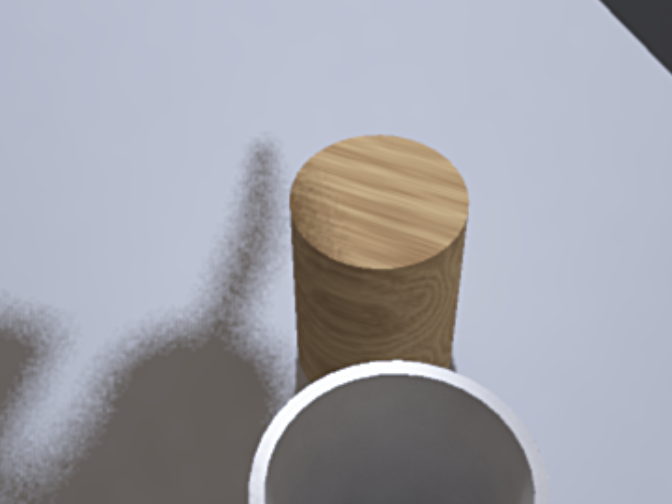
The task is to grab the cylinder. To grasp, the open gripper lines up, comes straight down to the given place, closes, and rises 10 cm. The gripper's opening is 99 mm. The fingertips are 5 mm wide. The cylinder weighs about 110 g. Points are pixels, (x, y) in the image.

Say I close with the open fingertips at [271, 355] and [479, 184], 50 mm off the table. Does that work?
Yes
